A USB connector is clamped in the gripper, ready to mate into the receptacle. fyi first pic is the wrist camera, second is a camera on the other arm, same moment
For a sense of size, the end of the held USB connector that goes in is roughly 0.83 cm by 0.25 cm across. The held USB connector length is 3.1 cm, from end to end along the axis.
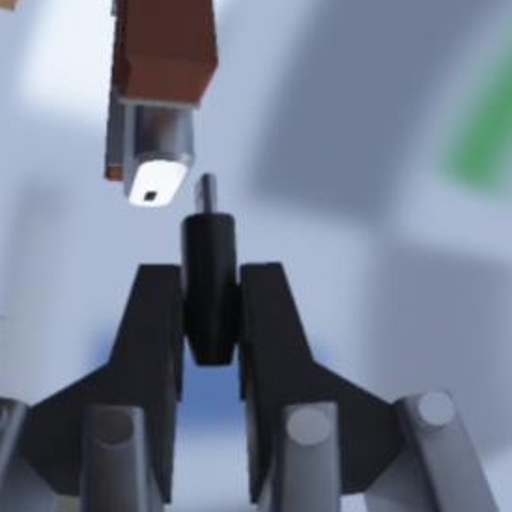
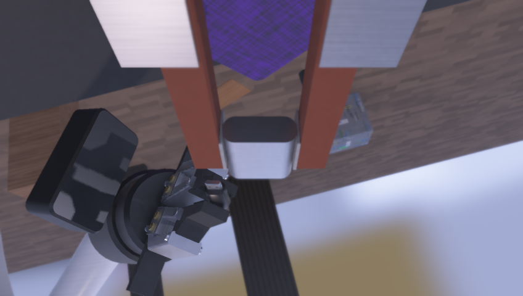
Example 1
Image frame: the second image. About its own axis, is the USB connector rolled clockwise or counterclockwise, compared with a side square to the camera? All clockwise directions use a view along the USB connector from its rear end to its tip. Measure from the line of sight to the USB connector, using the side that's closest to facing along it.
counterclockwise
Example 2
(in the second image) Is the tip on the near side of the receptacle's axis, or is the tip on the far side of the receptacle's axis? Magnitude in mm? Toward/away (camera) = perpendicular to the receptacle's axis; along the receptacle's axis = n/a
near side, 1.2 mm
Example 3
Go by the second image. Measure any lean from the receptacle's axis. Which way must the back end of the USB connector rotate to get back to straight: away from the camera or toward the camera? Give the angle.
Away from the camera, 2°
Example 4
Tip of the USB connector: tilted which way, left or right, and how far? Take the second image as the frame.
4° to the left
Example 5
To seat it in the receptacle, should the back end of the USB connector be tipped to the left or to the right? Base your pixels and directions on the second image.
left
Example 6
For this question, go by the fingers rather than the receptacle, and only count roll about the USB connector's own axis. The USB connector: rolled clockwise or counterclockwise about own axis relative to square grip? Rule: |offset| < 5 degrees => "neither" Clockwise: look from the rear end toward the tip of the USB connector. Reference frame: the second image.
clockwise
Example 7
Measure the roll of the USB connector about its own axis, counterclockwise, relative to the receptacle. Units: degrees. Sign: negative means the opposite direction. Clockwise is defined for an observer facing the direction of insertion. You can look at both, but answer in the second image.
3
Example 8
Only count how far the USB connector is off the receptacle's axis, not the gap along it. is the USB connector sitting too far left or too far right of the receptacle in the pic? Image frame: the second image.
too far left
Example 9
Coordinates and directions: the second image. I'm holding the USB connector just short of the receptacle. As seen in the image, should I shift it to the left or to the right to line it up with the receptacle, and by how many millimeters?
To the right, 31.8 mm
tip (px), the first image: x=204, y=179
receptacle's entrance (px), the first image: x=150, y=196
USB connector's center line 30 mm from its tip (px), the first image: x=212, y=356
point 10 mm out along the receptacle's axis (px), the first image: x=150, y=236
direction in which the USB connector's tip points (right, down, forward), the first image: [-0.03, -0.95, 0.32]
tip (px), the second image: x=212, y=182
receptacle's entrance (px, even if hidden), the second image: x=274, y=167
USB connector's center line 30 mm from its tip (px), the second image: x=221, y=204
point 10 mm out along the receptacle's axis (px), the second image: x=273, y=175
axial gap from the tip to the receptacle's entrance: 7.4 mm
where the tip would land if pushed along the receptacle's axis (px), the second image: x=210, y=176
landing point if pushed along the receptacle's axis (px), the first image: x=203, y=140
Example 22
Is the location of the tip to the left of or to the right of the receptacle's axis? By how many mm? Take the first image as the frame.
right, 11.0 mm
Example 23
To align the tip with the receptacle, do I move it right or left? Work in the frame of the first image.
left
